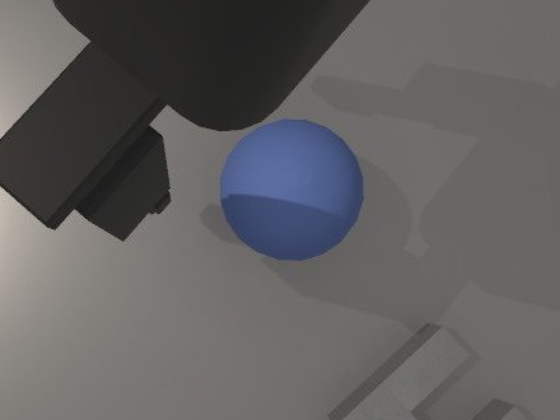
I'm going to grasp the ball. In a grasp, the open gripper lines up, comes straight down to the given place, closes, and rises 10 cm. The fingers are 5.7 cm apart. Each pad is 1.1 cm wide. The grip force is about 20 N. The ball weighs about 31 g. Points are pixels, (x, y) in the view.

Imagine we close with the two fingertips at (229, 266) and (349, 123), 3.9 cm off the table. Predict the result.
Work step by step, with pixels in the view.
Way in: clear.
The fingers overlap it by 0.7 cm from their tips.
They meet a corner or a slope.
That's too steep for friction to hold.
Answer: It slips out of the fingers as they lift.
